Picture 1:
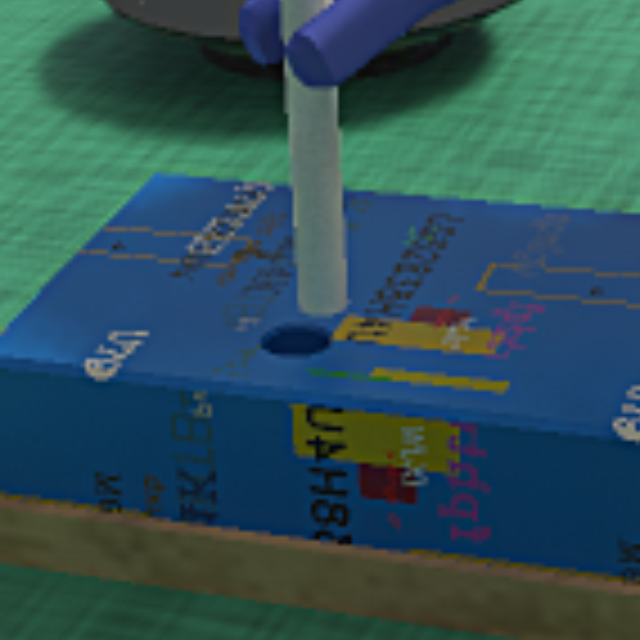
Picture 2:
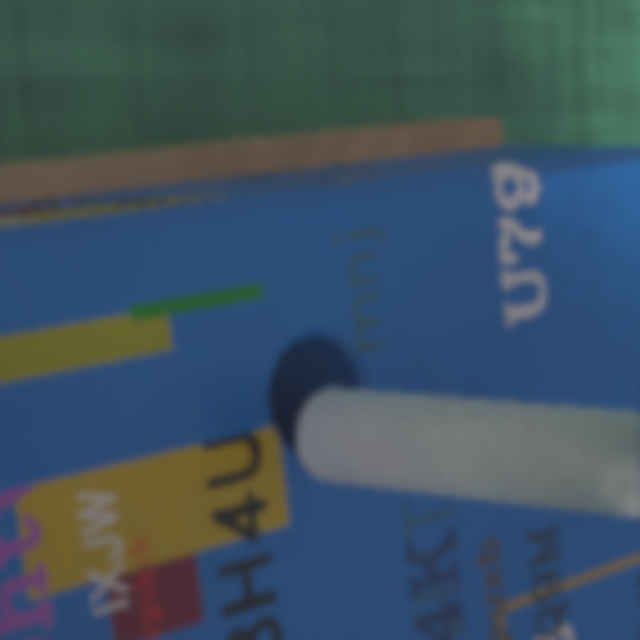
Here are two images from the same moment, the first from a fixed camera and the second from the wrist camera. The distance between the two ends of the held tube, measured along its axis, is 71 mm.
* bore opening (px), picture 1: [296, 340]
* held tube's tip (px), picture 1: [323, 304]
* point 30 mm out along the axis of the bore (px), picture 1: [283, 125]
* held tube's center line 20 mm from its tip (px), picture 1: [315, 162]
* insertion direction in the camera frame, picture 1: [0.07, 0.94, 0.33]
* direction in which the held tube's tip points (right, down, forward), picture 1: [0.07, 0.94, 0.34]
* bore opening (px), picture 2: [320, 395]
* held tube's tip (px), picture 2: [332, 435]
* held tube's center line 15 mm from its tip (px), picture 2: [489, 450]
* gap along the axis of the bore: 5 mm
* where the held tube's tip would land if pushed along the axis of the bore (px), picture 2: [288, 430]
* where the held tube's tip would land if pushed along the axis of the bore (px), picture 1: [325, 336]

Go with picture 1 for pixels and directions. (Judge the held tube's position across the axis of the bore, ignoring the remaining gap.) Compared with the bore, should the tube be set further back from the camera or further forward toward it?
Further forward

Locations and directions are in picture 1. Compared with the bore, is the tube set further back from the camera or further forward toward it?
Further back

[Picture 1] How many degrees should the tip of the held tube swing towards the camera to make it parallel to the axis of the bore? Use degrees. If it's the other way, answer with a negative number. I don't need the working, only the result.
0

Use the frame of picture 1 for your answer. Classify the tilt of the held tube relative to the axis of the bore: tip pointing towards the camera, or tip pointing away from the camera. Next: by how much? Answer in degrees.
0°

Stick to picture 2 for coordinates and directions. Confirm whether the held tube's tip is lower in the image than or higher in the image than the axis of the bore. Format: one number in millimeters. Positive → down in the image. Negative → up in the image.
3
